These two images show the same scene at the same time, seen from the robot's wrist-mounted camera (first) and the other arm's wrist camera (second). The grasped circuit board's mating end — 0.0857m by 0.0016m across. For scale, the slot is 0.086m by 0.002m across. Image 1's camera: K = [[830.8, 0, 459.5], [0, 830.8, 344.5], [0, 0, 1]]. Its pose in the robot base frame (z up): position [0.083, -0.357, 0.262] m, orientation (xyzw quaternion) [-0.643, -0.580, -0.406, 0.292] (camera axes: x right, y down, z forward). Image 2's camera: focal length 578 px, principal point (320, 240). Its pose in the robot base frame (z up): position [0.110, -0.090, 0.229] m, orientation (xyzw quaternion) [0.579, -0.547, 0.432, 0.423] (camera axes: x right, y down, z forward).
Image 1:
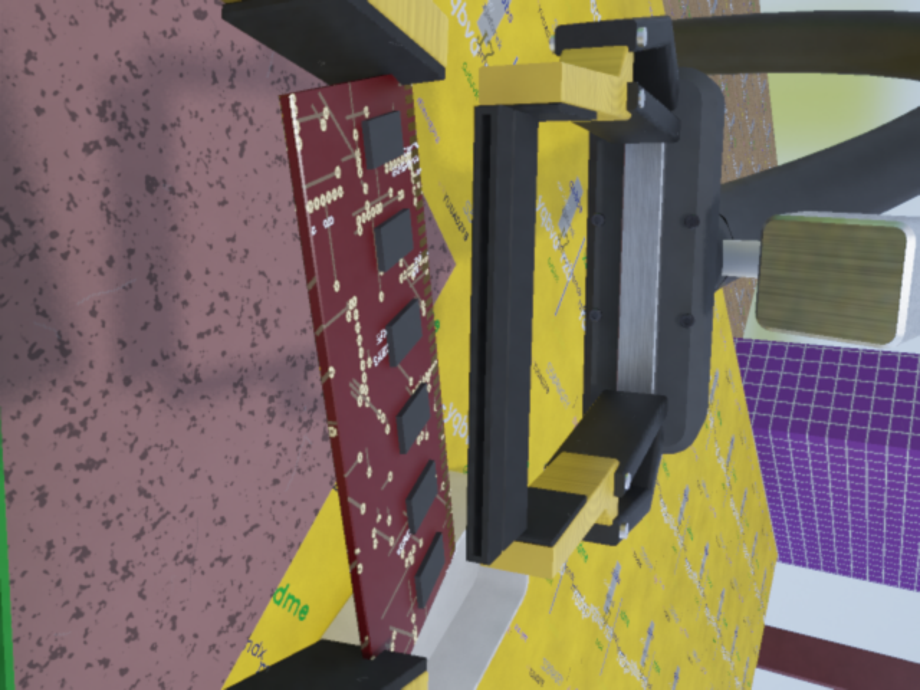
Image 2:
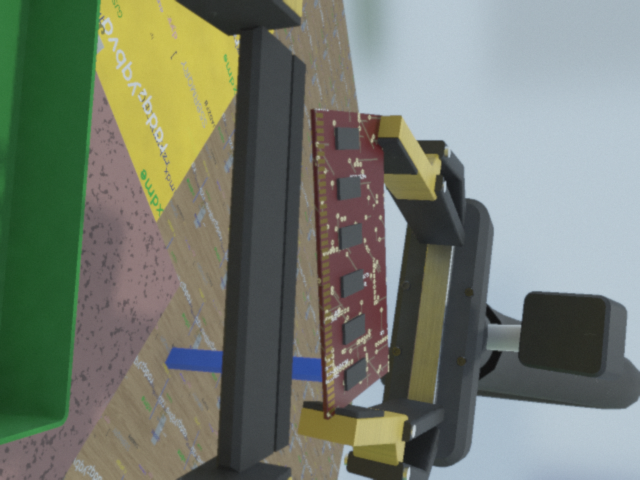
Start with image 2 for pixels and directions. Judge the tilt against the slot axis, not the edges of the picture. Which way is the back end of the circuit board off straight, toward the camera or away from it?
Toward the camera, by 8°.

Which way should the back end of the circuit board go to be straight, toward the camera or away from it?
Away from the camera, by 8°.

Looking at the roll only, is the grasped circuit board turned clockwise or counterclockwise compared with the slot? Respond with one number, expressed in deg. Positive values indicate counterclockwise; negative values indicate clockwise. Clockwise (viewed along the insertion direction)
+1

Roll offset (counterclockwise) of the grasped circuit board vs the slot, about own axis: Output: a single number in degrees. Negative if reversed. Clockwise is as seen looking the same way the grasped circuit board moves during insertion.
+1

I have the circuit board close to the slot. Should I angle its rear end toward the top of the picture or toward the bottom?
Bottom
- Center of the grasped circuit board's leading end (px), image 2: (319, 270)
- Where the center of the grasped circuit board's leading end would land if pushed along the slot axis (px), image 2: (285, 267)
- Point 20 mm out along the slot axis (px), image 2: (320, 255)
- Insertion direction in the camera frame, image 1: [0.40, -0.13, 0.91]
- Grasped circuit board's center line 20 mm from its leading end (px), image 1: (393, 383)
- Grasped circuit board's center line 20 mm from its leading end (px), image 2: (353, 257)
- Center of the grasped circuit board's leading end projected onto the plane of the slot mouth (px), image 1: (479, 322)
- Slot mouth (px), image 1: (481, 344)
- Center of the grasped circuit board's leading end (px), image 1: (431, 336)
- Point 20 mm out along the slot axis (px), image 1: (437, 359)
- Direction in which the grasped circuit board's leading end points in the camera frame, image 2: [-0.51, 0.14, -0.85]

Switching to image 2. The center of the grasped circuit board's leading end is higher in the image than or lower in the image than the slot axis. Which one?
Lower
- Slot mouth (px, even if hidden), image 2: (288, 250)
